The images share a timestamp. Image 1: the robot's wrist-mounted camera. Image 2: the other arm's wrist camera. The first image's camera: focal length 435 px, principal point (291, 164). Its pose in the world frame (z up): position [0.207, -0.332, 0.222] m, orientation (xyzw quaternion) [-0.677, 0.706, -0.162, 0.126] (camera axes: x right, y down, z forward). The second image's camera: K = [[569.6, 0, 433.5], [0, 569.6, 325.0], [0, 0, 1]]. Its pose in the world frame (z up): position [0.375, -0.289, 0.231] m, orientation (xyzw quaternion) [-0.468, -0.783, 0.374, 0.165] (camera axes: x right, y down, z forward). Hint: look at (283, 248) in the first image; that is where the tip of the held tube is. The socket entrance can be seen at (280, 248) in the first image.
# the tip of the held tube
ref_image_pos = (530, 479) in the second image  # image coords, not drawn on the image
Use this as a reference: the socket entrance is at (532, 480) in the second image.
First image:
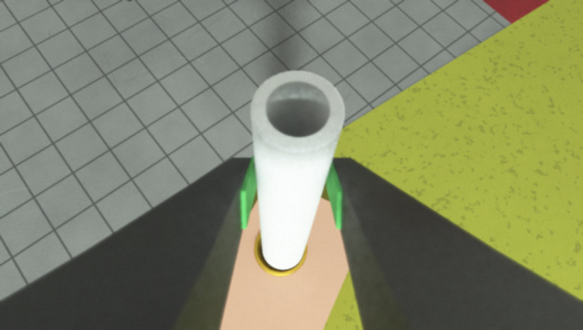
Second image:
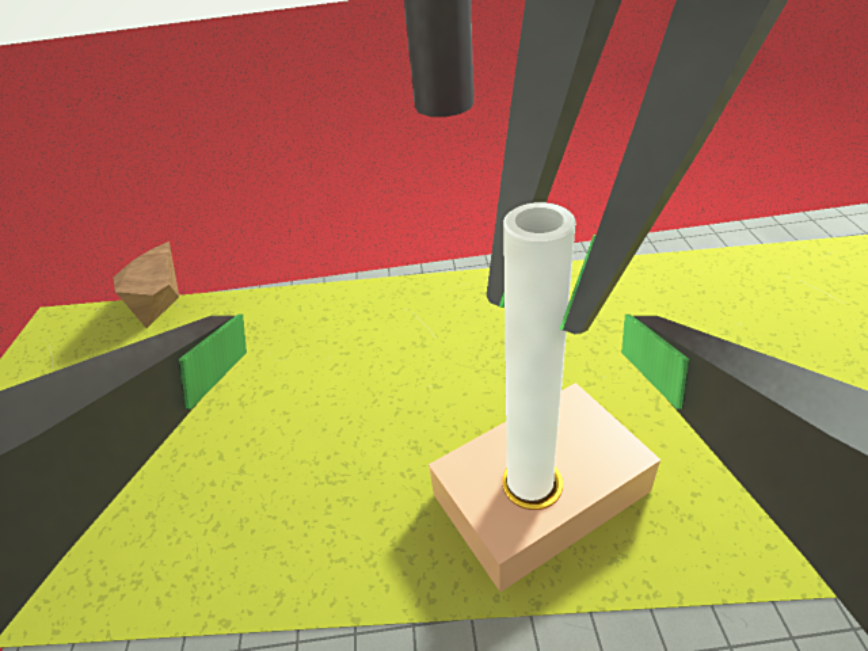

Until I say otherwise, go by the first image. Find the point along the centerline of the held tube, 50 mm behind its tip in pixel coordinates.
(286, 216)

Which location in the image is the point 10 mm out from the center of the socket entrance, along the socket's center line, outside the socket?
(281, 243)

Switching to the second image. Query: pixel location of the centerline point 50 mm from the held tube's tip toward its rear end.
(533, 399)

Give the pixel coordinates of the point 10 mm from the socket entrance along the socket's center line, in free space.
(533, 466)

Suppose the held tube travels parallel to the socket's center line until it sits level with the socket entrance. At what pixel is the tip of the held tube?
(530, 479)

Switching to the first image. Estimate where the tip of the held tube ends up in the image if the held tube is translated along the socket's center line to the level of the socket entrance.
(283, 248)

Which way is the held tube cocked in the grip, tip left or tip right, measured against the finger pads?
Left

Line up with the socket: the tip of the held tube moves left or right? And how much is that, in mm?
Left, 1.1 mm

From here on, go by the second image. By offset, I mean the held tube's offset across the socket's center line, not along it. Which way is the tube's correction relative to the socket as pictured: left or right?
Right
